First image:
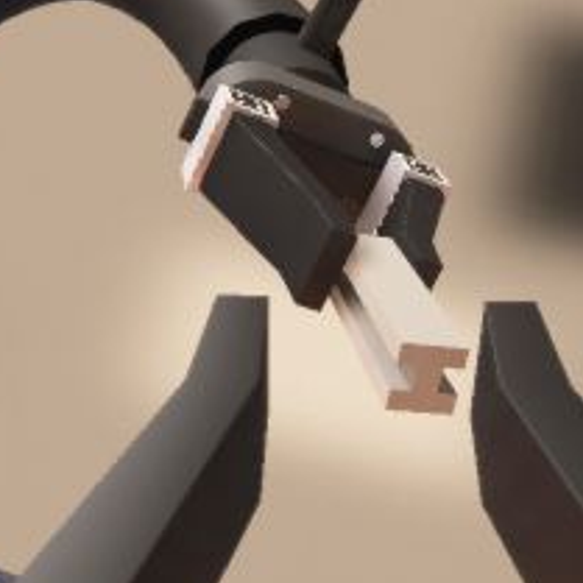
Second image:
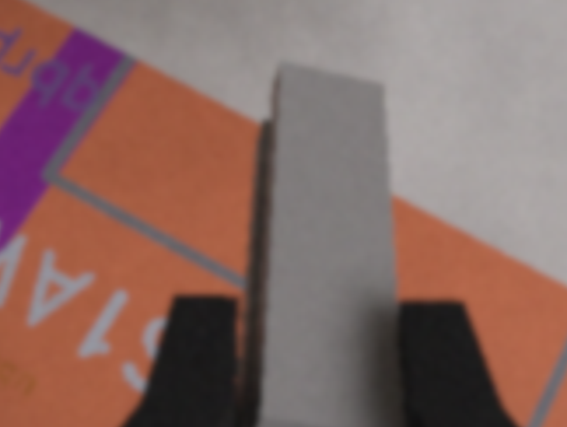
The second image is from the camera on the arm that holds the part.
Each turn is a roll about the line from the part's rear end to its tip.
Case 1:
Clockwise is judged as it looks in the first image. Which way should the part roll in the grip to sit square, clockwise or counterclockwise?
Clockwise
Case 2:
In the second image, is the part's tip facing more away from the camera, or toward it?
Away
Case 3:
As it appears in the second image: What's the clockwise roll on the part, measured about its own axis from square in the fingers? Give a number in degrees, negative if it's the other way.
12
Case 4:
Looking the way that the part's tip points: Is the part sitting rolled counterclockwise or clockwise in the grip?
Clockwise
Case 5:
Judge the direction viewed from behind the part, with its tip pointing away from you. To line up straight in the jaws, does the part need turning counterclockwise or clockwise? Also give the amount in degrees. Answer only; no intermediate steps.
Counterclockwise, 12°
